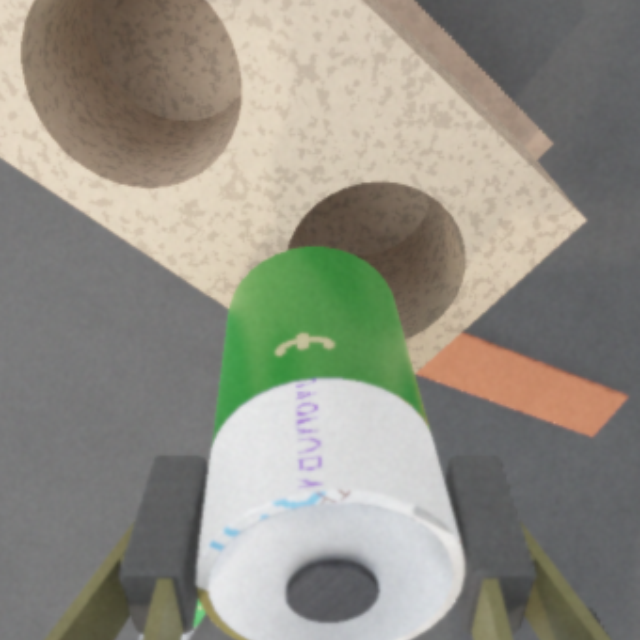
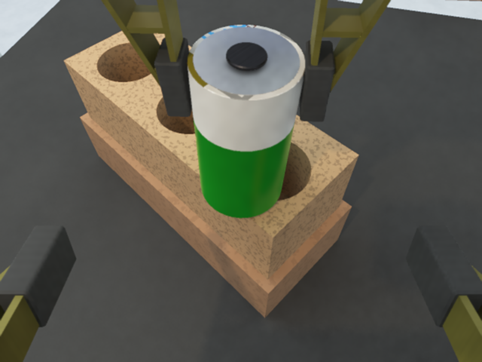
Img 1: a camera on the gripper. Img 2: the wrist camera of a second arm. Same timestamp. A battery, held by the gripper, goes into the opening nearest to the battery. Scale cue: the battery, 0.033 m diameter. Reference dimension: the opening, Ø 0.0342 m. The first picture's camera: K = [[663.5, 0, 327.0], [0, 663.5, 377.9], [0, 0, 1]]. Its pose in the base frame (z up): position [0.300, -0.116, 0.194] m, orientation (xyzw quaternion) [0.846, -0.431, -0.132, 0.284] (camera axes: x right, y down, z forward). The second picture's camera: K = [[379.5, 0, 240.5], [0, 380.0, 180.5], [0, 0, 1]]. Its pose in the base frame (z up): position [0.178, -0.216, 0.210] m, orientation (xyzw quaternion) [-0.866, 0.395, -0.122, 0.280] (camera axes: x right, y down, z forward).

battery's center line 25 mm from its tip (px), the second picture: [243, 143]
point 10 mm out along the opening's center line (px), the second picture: [272, 152]
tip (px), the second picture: [241, 183]

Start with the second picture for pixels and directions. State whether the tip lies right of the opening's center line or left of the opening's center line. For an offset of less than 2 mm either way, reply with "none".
left
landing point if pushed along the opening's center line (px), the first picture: [312, 318]
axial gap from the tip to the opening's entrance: 1.6 mm
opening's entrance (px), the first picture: [375, 270]
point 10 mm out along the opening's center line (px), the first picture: [379, 296]

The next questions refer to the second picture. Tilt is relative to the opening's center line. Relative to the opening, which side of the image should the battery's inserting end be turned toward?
Right
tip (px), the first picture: [312, 323]

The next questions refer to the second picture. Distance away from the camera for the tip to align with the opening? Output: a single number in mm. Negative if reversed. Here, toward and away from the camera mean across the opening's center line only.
10.2
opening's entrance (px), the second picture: [271, 167]
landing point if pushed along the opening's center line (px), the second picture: [241, 185]

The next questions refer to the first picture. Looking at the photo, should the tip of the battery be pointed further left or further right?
It should be pointed further right.
